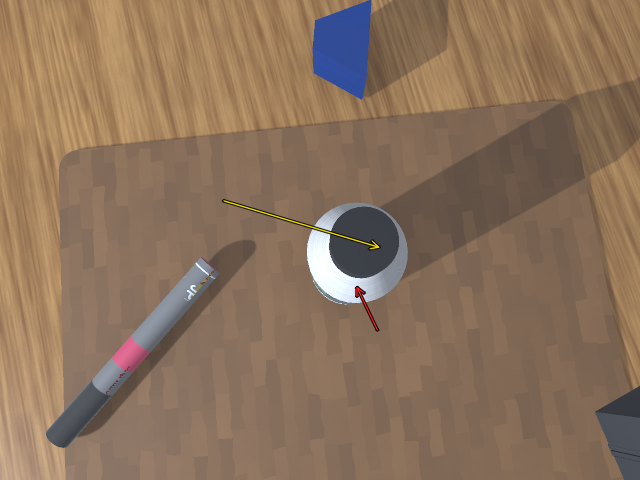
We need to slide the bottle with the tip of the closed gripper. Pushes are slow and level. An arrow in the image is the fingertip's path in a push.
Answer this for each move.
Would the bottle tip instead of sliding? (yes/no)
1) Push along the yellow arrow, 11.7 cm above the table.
yes
